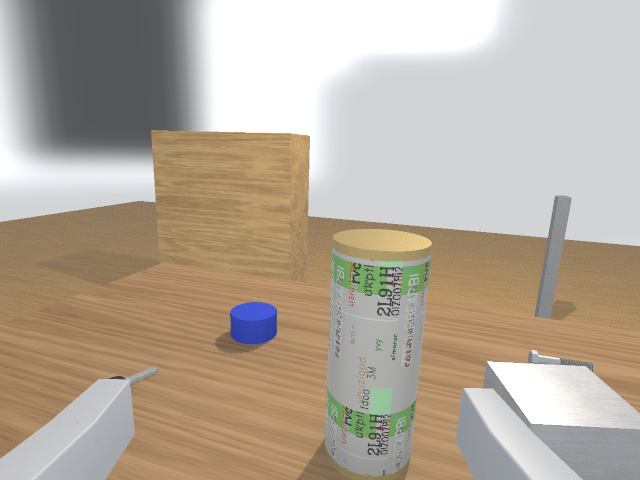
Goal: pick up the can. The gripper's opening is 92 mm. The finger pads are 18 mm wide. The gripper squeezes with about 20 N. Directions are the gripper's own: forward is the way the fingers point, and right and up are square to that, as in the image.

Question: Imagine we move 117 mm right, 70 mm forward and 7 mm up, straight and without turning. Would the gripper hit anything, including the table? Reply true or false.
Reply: false

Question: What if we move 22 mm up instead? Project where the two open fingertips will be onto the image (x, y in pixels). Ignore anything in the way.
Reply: (125, 335) and (468, 344)

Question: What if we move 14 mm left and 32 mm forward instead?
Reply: (134, 348) and (388, 355)
